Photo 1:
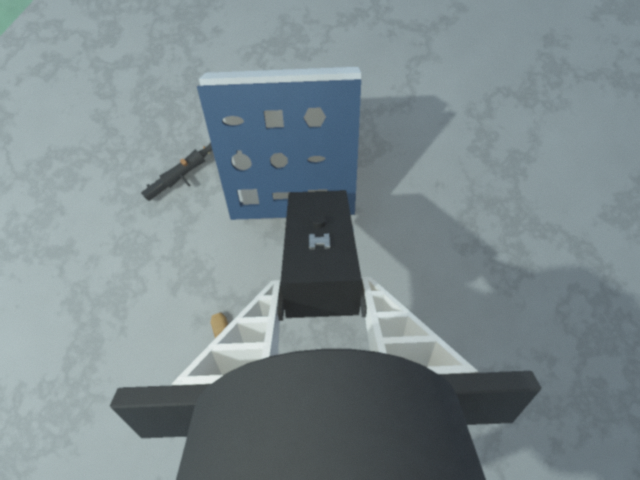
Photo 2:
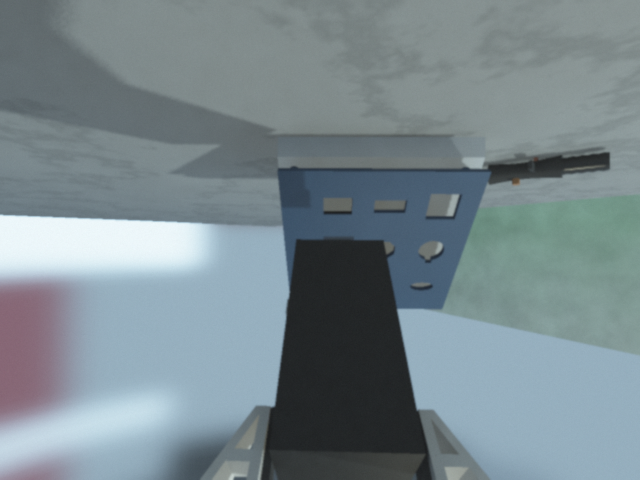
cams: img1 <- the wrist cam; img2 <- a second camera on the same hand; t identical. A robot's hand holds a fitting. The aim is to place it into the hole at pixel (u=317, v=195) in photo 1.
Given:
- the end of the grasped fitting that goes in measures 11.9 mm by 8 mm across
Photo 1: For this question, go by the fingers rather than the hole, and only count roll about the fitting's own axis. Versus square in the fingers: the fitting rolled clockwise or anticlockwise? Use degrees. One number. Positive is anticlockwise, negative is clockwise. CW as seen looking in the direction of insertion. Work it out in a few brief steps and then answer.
Across its tip, its midline runs from [308, 198] to [327, 197]
Square in the fingers, that would run from [308, 198] to [327, 197]
So it's rolled about 0°
So: 0

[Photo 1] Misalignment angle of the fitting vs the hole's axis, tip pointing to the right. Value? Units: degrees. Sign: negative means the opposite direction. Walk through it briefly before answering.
Tip at [317, 197]
50 mm back along its center line: [320, 255]
If it were straight, that would be at [320, 255]
The difference has a component of 0.0 px to the left
At about 2.14 px/mm, that's 0.0 / 2.14 = 0.0 mm
Its rear end leans asin(0.0 / 50) = 0° that way
So: 0

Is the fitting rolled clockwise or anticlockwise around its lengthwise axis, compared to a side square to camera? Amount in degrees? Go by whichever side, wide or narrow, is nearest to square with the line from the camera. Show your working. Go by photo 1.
Across its tip, its midline runs from [308, 198] to [327, 197]
Square to the camera, that would run from [308, 198] to [327, 197]
So it's rolled about 0°
So: 0 degrees

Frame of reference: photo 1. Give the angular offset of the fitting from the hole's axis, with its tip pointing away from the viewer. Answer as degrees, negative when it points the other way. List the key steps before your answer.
If it were straight, the fitting would be seen about 32° from end-on
It's seen about 32° from end-on
Its rear end leans 32 - 32 = 0°
So: 0

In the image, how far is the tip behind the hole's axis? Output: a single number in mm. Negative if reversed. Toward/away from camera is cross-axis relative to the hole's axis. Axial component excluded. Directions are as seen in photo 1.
-7.9

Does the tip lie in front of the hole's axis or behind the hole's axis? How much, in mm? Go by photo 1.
In front, 7.9 mm
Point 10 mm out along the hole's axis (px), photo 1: [318, 204]
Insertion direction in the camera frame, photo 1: [-0.03, -0.64, 0.77]
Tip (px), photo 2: [338, 243]
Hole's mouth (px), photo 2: [337, 206]
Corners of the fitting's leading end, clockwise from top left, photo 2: [324, 236], [353, 236], [352, 250], [324, 250]
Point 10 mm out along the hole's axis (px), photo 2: [338, 220]
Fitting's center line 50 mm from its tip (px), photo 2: [341, 356]
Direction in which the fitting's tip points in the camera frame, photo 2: [0.03, -0.64, 0.77]
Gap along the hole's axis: 15.3 mm
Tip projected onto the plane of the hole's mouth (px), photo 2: [337, 221]
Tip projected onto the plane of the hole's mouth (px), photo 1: [317, 184]

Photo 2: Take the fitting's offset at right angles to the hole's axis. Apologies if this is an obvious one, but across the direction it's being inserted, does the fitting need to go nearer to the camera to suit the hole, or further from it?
nearer

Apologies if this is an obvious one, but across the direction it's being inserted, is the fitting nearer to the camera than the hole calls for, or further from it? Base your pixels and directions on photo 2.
further
